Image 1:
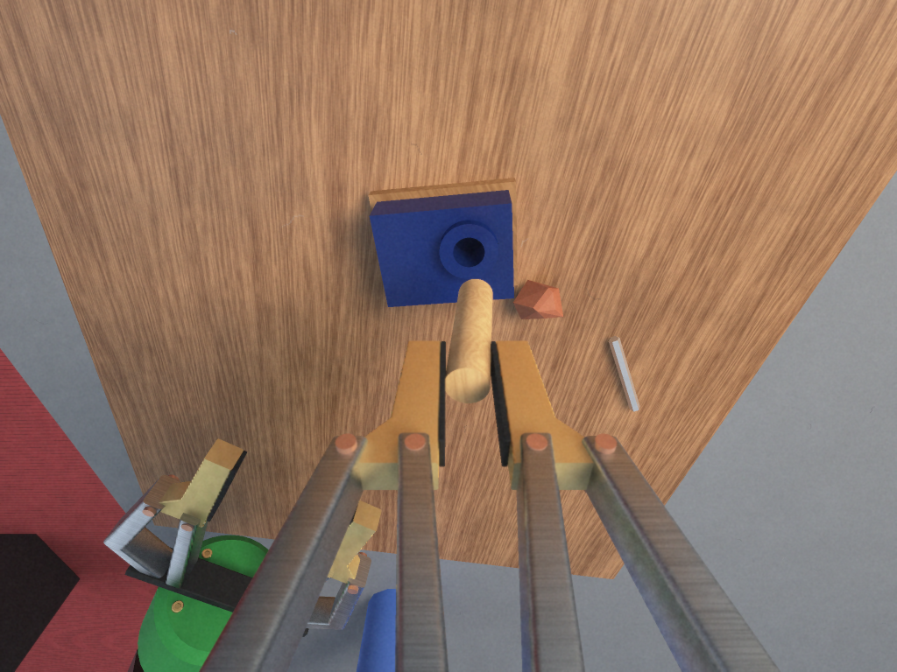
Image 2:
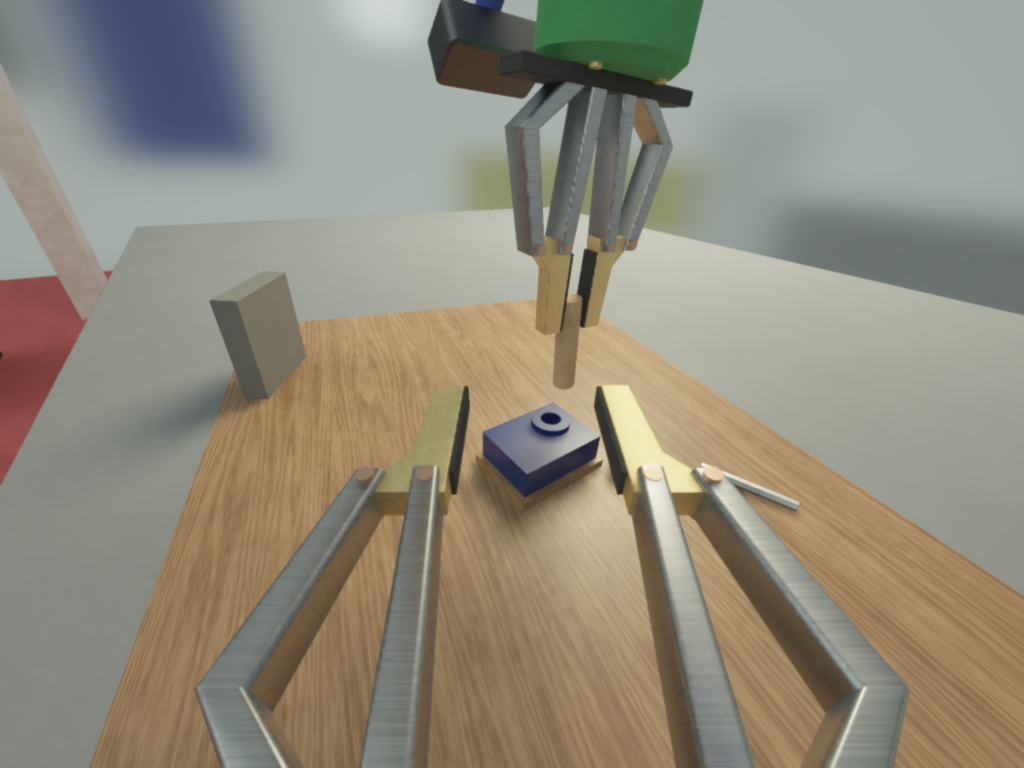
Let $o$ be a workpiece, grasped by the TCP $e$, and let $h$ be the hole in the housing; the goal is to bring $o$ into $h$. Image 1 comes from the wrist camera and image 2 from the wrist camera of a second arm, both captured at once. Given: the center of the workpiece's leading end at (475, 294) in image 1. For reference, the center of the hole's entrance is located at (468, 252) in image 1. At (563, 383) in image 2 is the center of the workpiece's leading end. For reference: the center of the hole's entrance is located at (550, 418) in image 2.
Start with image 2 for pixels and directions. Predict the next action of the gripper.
Tilt the workpiece's tail end 3° right and 2° farther from the camera, pivoting on its tip. Move the workpiece 4.9 mm left and 1.7 mm farther from the camera. Then slide it straight in.
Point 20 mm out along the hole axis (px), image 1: (468, 274)
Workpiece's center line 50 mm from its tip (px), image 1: (467, 380)
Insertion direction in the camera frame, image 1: [0.04, -0.56, 0.83]
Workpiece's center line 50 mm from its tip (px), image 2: (569, 302)
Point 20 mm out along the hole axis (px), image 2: (554, 391)
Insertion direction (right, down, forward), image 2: [-0.05, 0.85, 0.52]
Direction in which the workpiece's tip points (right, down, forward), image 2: [0.00, 0.84, 0.54]
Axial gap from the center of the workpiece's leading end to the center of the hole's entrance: 27.6 mm
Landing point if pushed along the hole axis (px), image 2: (558, 421)
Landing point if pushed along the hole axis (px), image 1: (474, 262)
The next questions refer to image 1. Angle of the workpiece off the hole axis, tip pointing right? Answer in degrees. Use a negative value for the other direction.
3
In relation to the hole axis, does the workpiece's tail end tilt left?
Yes
